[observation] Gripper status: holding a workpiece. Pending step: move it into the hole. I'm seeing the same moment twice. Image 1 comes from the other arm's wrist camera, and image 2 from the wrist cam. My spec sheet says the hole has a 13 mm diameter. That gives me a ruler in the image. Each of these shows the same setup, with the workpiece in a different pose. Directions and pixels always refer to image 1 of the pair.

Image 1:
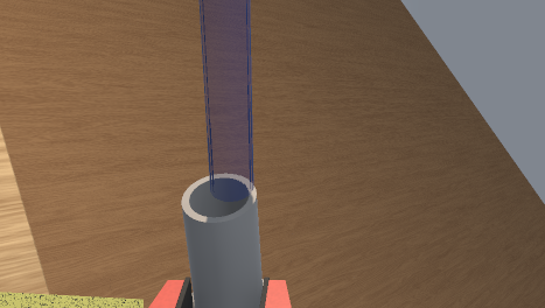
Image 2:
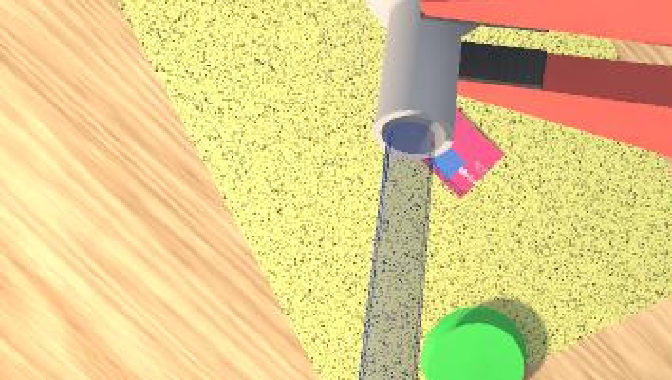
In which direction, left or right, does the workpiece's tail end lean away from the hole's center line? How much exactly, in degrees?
Right, 2.0°
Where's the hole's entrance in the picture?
[219, 196]

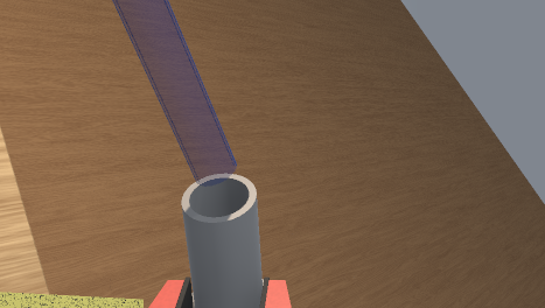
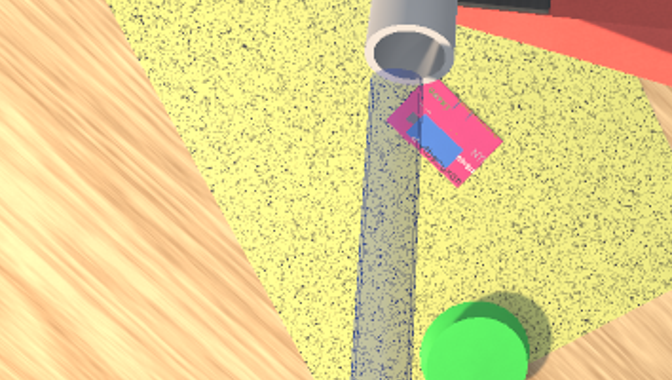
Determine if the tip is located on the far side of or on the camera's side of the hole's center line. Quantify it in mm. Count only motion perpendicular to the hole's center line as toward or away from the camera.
Far side, 1.9 mm
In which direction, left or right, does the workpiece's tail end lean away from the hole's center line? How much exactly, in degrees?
Left, 15.0°
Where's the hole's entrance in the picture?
[219, 196]
